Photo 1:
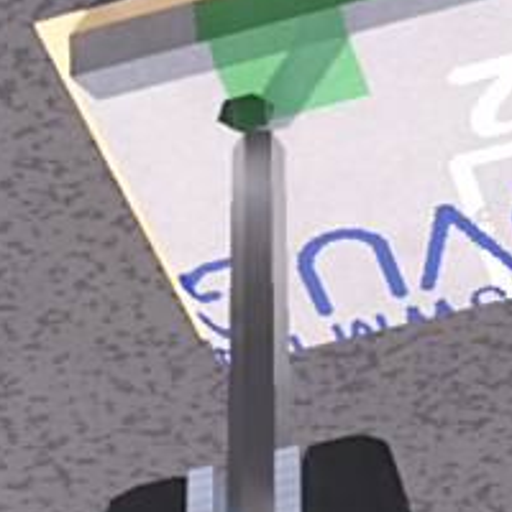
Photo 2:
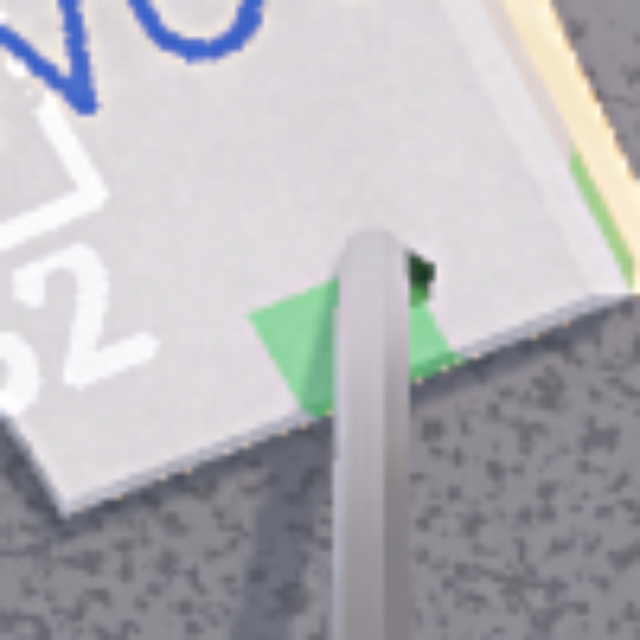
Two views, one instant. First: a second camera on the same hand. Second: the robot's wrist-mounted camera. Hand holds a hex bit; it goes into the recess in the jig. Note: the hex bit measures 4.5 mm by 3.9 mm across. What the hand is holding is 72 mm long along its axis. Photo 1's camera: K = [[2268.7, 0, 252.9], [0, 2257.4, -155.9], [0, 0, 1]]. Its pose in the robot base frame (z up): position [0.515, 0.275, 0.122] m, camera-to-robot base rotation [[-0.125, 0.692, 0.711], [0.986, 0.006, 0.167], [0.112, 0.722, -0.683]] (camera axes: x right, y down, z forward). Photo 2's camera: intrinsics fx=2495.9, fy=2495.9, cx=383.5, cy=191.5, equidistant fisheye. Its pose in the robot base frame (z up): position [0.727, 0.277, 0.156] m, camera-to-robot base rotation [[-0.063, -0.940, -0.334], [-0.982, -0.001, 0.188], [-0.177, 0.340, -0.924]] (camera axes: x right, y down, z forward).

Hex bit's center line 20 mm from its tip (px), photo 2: x=371, y=472
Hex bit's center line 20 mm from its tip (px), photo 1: x=258, y=293
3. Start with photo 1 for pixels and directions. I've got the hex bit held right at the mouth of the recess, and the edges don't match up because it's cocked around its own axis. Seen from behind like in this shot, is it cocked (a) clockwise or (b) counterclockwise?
a
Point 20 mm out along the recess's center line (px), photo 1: x=267, y=304
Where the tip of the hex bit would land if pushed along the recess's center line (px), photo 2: x=376, y=240
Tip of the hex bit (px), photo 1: x=258, y=147
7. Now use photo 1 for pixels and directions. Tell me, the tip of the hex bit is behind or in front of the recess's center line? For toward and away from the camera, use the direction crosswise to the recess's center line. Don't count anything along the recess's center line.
Behind
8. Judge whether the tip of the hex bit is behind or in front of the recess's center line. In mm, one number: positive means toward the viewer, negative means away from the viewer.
-2.9
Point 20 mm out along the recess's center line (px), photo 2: x=353, y=431
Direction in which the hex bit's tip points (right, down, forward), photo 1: [0.00, -0.45, 0.89]
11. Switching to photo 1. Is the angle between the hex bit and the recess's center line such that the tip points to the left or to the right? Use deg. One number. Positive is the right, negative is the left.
4
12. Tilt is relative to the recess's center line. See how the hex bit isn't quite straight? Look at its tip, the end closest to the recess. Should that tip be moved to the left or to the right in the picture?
Left
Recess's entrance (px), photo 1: x=245, y=112
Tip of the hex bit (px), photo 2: x=373, y=250
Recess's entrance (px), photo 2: x=399, y=278
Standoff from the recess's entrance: 1.5 mm
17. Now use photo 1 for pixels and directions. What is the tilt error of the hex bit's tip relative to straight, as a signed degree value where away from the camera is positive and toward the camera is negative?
+16°
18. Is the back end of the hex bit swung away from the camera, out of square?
No
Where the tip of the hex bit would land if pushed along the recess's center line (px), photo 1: x=256, y=134
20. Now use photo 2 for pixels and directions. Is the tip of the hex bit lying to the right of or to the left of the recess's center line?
Left
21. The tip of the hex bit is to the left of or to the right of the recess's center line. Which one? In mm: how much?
2.1 mm left
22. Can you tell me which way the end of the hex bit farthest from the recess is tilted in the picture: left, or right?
Right
